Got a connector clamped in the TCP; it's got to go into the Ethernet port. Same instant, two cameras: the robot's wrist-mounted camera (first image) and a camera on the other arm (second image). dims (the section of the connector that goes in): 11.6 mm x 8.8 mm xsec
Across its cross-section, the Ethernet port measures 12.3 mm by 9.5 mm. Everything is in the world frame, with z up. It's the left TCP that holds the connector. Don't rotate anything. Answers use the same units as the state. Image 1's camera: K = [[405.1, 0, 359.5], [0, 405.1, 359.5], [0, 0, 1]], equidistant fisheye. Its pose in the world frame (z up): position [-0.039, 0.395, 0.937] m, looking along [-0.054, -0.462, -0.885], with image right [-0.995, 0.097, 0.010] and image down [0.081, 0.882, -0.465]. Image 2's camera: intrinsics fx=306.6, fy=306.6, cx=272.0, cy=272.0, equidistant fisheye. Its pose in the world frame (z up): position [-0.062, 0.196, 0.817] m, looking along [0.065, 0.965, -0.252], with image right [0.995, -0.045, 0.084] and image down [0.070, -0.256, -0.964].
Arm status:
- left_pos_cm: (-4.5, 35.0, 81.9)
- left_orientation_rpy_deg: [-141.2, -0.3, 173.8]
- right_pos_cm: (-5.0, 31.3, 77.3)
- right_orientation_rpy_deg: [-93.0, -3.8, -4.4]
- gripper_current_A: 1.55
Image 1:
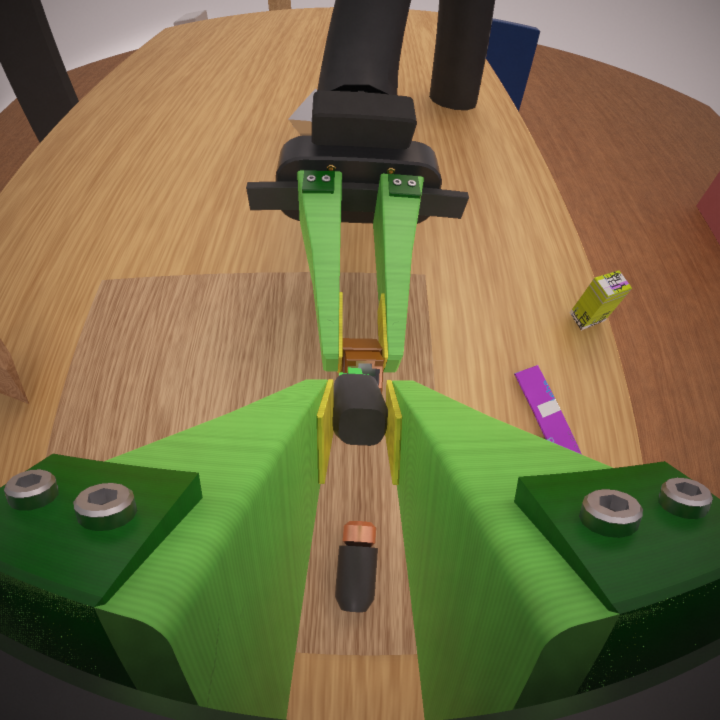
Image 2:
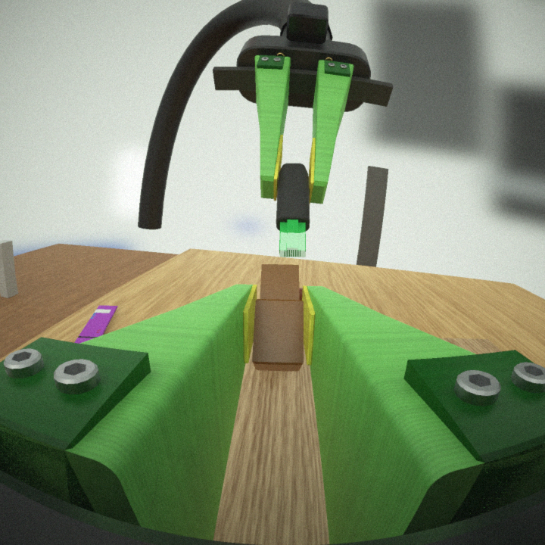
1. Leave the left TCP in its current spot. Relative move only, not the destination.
(0.0, 0.0, 0.0)
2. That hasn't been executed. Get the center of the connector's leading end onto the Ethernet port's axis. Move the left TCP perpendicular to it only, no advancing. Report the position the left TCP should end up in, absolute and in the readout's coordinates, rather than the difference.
(-5.0, 35.1, 81.8)
